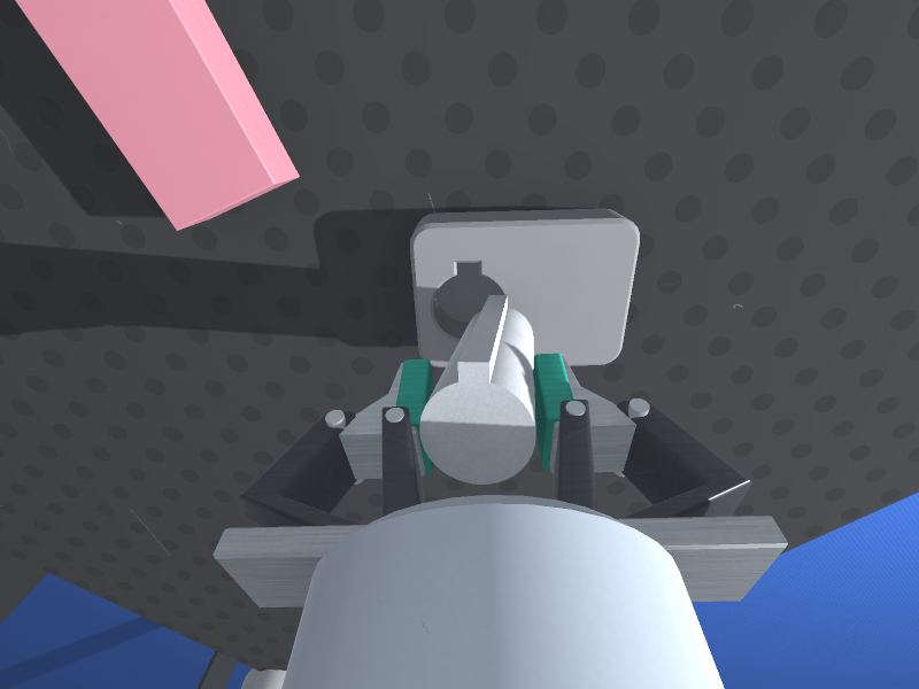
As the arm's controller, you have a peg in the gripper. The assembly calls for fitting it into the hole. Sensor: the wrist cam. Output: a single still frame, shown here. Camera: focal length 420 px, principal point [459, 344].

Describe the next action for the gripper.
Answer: Tilt the peg's tail end 6.9° to the right and 10.1° further from the camera, pivoting on its tip. Move the peg 11.7 mm to the left and 12.4 mm nearer to the camera. Then slide it straight in.
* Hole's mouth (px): [468, 309]
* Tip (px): [499, 339]
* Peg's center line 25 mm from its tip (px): [494, 359]
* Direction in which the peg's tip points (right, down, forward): [0.16, -0.31, 0.94]
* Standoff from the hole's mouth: 4.6 mm
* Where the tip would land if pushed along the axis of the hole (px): [498, 334]
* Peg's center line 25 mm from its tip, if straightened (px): [503, 370]
